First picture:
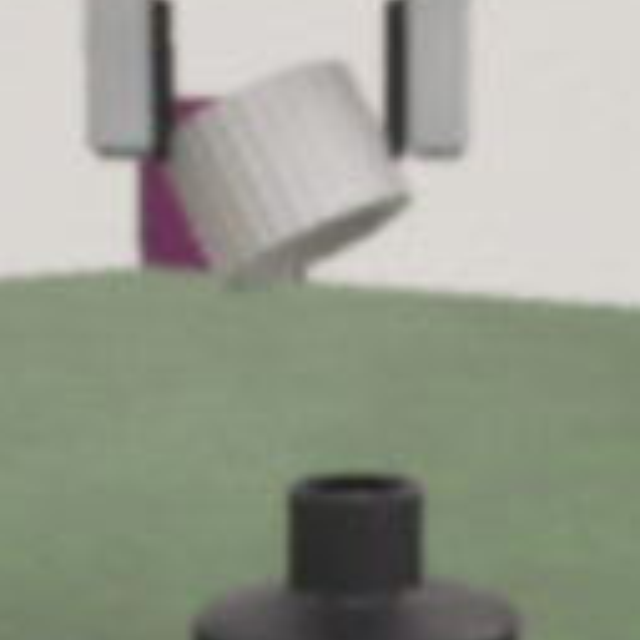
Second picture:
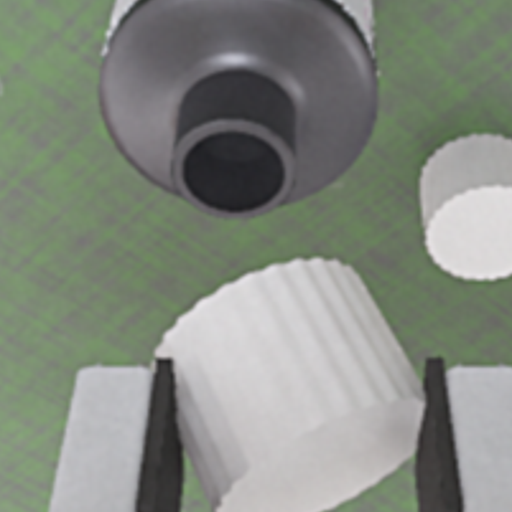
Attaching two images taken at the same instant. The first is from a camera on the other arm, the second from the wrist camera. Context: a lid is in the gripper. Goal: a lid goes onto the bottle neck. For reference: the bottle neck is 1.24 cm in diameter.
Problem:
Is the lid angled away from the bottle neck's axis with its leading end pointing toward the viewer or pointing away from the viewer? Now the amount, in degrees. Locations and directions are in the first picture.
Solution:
15° toward

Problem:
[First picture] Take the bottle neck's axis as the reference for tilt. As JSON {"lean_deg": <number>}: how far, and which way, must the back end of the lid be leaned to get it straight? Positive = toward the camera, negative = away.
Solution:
{"lean_deg": 15}
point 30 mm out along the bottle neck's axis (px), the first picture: [354, 150]
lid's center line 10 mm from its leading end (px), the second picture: [310, 431]
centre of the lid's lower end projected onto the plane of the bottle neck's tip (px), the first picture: [320, 484]
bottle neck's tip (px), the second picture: [233, 173]
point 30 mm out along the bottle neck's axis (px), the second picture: [215, 407]
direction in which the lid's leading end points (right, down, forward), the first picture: [0.44, 0.89, -0.10]
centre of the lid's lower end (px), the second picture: [258, 331]
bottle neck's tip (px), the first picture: [355, 484]
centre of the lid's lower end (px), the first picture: [319, 244]
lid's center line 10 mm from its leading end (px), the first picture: [270, 145]

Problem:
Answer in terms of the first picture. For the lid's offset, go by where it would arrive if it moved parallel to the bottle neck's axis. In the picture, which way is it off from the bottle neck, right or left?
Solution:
left
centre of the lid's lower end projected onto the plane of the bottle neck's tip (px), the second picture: [265, 172]

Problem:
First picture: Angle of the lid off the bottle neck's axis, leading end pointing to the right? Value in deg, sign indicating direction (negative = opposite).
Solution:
26

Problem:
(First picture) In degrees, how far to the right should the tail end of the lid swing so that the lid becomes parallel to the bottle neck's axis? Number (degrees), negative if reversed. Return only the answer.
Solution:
26
